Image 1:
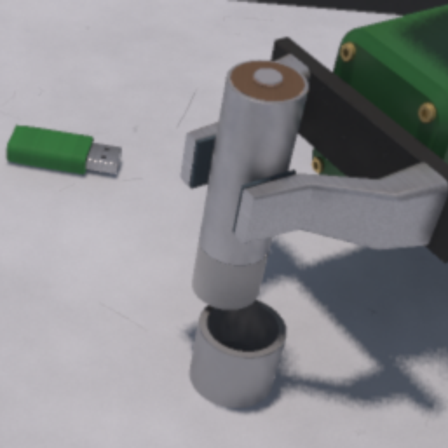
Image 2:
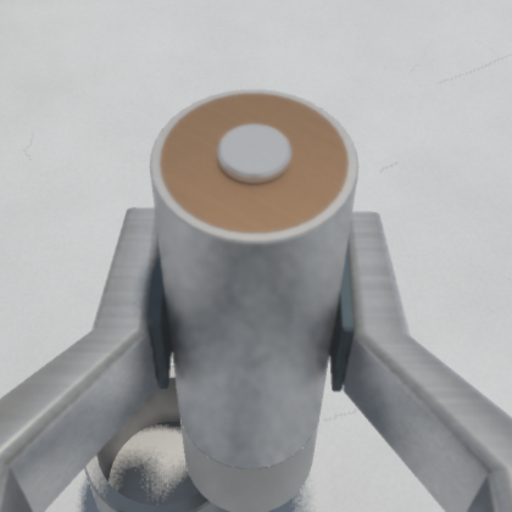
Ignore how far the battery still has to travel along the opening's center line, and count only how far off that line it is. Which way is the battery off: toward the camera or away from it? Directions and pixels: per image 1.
Away from the camera, 12.6 mm.

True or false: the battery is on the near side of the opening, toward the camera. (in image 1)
False

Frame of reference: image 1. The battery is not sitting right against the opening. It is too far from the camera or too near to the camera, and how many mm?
Too far from the camera, by 12.6 mm.

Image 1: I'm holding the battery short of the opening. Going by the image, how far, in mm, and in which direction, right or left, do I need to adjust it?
7.7 mm, right
